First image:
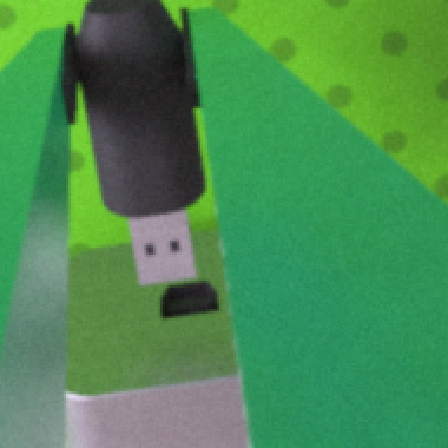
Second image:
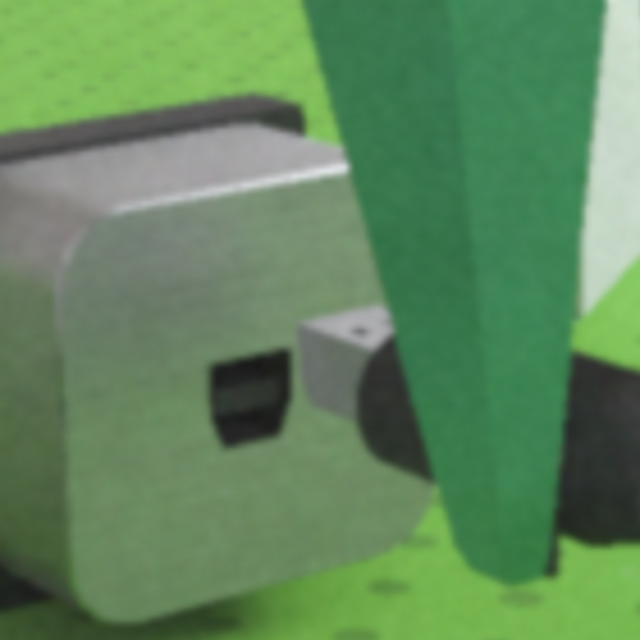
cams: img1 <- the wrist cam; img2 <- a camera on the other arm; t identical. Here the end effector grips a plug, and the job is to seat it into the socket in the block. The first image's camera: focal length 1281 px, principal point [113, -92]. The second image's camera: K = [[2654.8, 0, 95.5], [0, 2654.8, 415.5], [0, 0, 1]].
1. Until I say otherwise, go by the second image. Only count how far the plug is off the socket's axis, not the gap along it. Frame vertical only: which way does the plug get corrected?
Toward the bottom

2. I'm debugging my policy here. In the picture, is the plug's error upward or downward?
Upward

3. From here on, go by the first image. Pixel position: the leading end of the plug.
[167, 267]

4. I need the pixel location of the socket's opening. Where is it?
[188, 298]

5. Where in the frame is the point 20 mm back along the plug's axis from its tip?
[145, 144]

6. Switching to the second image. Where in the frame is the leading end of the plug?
[336, 356]

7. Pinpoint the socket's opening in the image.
[251, 399]

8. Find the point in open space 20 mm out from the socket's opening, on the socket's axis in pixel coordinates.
[396, 456]

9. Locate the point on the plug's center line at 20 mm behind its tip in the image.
[492, 413]

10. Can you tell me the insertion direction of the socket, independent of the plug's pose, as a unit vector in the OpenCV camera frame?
[-0.53, -0.23, 0.81]

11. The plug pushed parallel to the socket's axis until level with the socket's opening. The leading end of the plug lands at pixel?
[267, 331]

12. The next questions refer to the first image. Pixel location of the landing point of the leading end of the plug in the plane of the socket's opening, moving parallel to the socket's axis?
[178, 324]
